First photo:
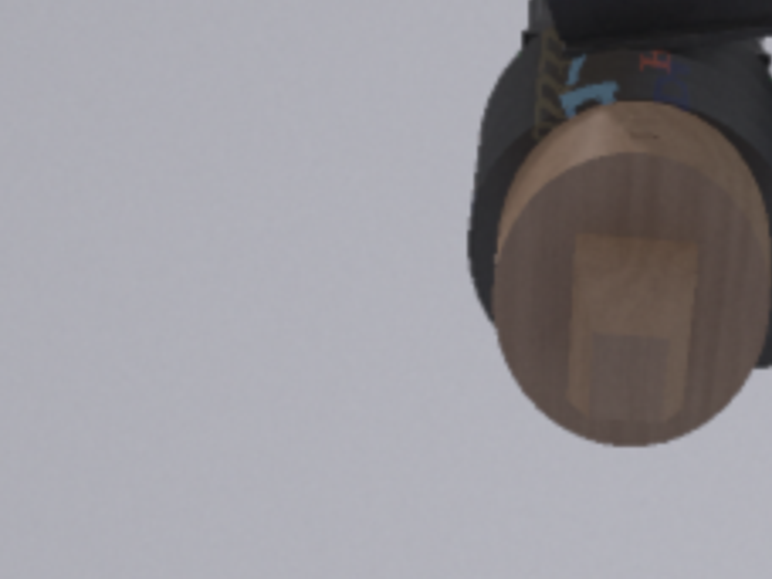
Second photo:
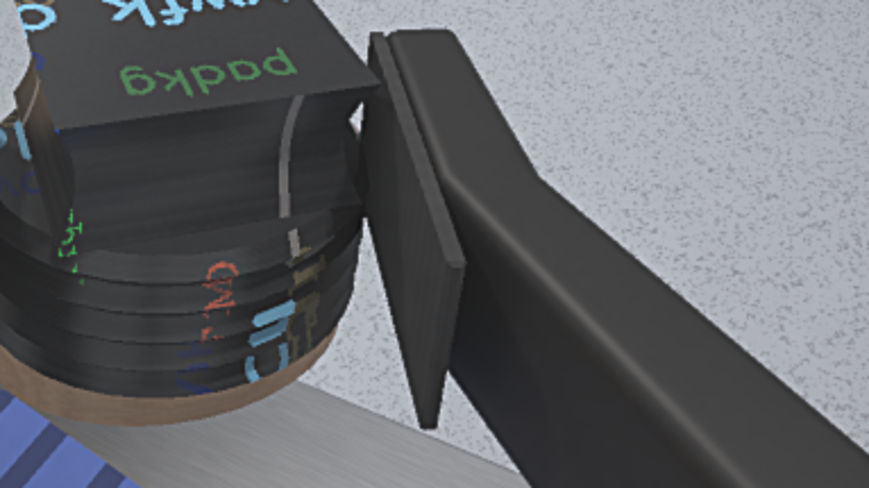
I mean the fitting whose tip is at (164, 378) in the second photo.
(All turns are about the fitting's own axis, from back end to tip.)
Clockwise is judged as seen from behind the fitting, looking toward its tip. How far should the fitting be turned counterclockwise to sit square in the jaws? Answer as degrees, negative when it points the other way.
-15

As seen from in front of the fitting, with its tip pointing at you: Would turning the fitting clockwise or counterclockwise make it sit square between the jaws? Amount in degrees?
counterclockwise, 15°

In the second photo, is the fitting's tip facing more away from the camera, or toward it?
away
